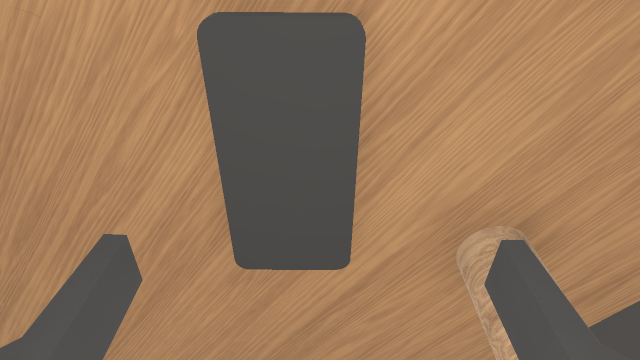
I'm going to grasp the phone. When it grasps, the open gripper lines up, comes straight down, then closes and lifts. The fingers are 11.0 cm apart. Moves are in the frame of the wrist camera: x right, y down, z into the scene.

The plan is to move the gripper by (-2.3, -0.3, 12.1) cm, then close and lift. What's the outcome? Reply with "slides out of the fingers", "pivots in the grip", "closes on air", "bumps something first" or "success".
success

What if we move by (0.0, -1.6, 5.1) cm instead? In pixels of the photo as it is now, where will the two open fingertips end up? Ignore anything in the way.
(192, 197) and (439, 201)

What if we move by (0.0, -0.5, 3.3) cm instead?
(176, 226) and (453, 230)

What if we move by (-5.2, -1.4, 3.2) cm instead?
(43, 206) and (324, 210)

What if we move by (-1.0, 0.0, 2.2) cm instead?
(138, 245) and (438, 249)

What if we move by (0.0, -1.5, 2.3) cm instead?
(165, 204) and (463, 208)

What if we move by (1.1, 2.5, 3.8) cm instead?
(208, 301) and (477, 304)

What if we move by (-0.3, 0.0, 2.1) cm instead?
(155, 246) and (456, 250)
